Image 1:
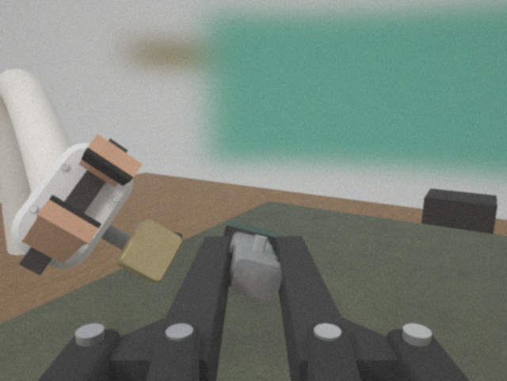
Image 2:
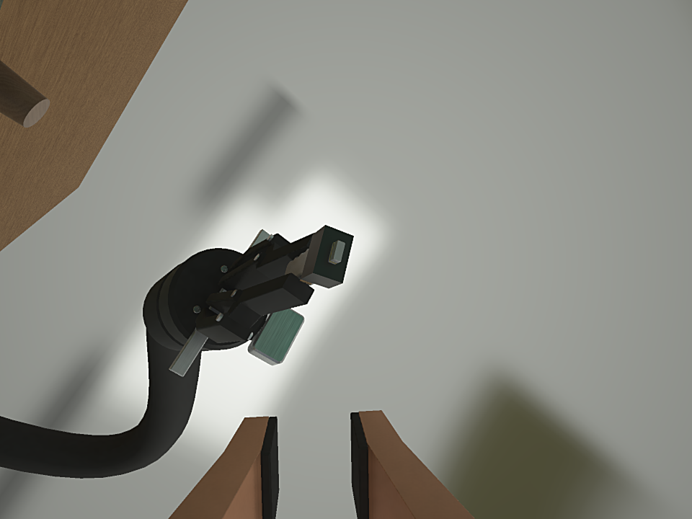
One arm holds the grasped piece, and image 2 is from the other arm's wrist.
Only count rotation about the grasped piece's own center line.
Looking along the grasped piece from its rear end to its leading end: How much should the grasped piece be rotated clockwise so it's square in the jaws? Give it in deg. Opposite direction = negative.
-15
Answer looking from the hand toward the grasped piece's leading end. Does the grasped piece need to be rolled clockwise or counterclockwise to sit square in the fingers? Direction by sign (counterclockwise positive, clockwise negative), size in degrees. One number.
15
